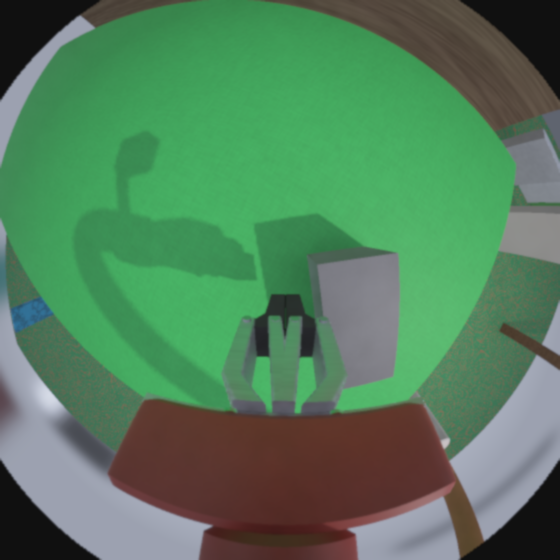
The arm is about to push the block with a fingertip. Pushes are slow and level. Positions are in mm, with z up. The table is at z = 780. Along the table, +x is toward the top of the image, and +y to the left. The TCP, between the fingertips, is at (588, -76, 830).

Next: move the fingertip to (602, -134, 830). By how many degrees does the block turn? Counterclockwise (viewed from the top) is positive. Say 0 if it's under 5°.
-37
